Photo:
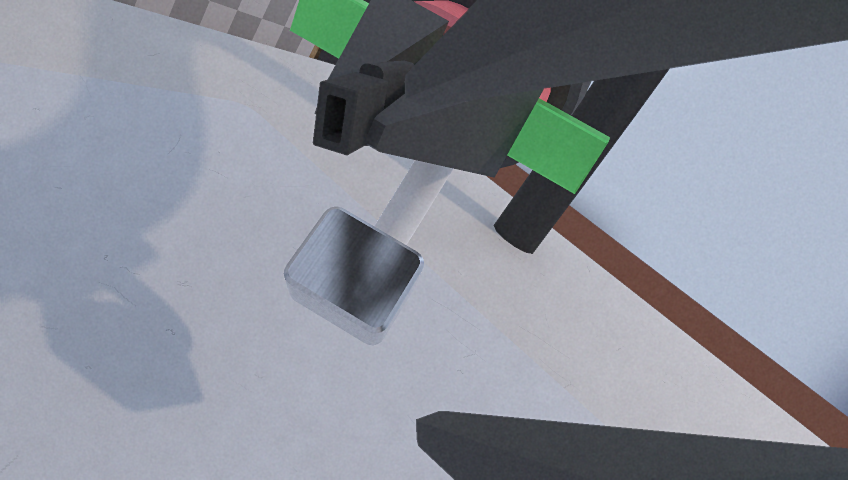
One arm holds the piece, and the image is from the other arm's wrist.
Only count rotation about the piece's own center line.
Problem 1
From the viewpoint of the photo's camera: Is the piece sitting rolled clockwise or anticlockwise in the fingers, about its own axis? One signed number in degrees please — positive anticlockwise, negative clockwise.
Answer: 14

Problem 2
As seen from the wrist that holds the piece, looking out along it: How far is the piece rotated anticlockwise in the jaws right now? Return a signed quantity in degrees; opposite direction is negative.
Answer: -14

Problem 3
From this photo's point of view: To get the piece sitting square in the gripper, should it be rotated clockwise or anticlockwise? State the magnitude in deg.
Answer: 14 degrees clockwise

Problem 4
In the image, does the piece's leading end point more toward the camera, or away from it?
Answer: Toward
